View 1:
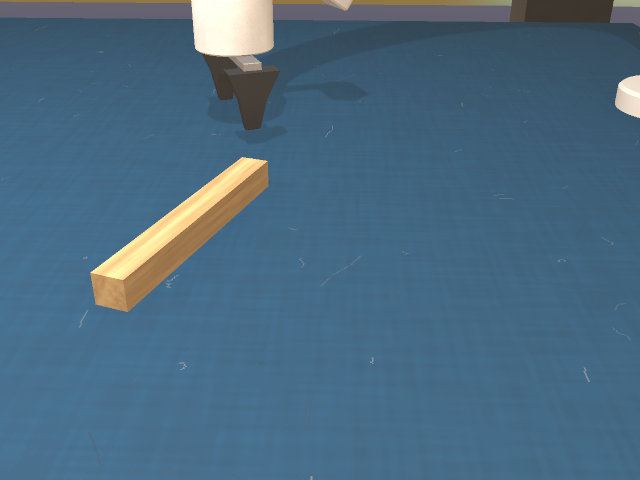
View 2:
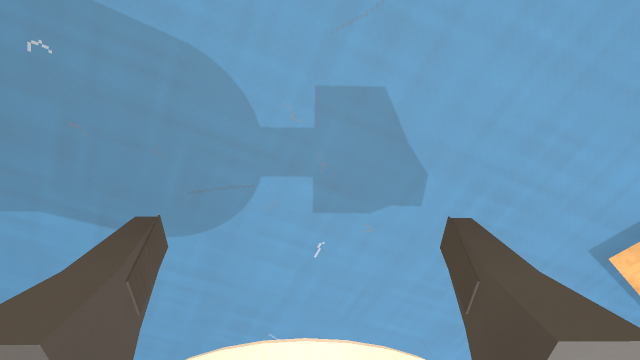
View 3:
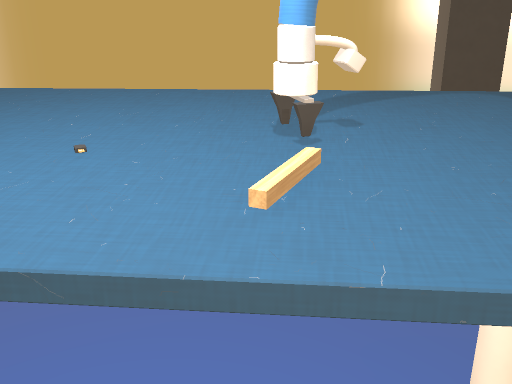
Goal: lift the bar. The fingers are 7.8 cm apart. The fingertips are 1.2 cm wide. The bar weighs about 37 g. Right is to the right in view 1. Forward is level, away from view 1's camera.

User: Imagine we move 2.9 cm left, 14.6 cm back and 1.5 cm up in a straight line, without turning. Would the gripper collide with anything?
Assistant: No
